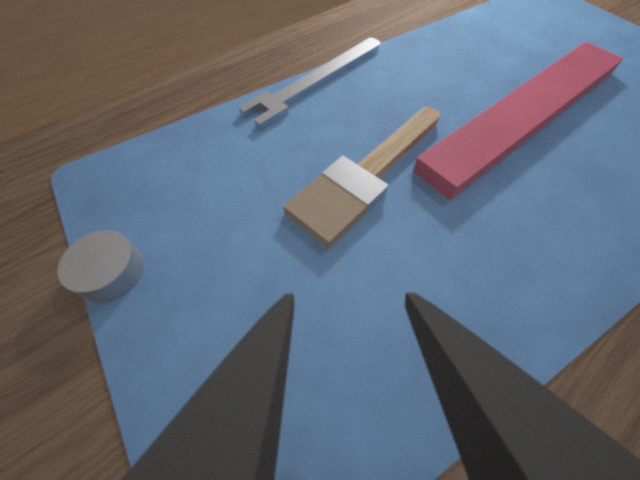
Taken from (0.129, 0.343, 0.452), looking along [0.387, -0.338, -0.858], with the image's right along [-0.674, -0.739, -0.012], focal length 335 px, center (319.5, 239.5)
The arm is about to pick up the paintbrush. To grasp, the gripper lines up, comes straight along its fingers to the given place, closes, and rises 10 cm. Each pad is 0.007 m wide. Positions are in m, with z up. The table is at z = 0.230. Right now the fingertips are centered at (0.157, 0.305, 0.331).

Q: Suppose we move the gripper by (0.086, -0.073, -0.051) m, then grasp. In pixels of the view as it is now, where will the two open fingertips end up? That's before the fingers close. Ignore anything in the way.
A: (301, 170) and (362, 169)

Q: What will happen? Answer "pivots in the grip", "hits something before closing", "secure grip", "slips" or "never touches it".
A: never touches it

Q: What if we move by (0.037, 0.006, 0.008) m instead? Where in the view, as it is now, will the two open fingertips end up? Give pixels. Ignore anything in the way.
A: (221, 238) and (326, 237)

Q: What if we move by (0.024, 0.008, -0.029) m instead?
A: (254, 297) and (342, 297)

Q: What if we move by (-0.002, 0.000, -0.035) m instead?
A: (303, 330) and (393, 329)
